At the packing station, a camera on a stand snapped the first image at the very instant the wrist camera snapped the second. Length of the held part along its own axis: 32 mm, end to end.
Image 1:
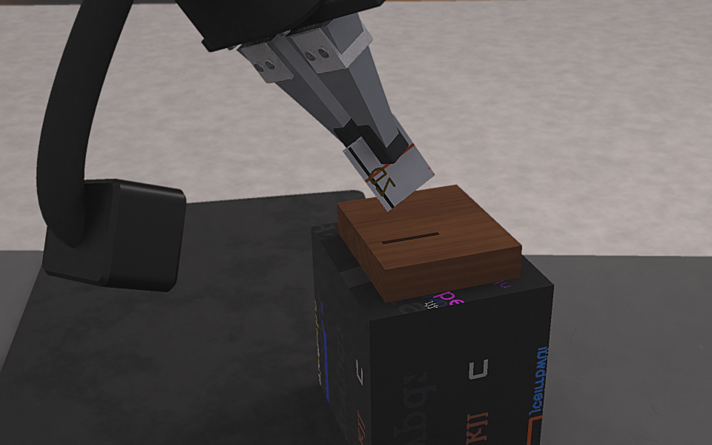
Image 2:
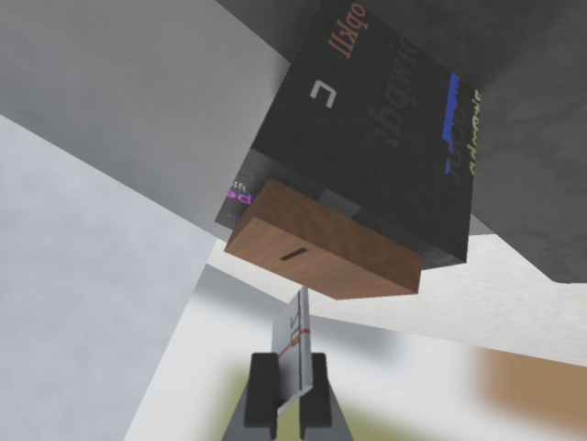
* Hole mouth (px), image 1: [410, 238]
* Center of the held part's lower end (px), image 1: [410, 192]
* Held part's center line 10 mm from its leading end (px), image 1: [397, 174]
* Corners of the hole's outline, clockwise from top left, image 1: [381, 241], [437, 232], [440, 234], [383, 244]
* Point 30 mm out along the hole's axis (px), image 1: [411, 169]
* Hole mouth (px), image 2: [292, 254]
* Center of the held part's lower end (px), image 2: [289, 305]
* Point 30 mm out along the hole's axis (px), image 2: [264, 337]
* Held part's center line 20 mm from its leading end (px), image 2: [288, 360]
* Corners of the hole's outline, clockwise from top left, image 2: [278, 258], [302, 247], [309, 250], [284, 261]
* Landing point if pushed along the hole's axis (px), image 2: [303, 261]
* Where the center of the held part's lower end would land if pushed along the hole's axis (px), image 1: [410, 231]

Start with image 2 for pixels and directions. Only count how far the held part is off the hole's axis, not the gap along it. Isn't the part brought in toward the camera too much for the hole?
No

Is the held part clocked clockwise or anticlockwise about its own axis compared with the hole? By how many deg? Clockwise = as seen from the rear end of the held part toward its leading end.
0°

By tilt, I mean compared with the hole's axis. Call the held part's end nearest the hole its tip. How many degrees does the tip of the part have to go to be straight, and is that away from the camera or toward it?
29°, toward the camera

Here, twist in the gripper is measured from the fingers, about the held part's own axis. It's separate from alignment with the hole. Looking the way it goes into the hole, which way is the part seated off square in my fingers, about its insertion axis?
Clockwise

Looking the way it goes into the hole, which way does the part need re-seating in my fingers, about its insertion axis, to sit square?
Counterclockwise

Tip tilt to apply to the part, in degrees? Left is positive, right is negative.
-14°

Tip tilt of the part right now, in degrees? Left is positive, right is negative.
+14°
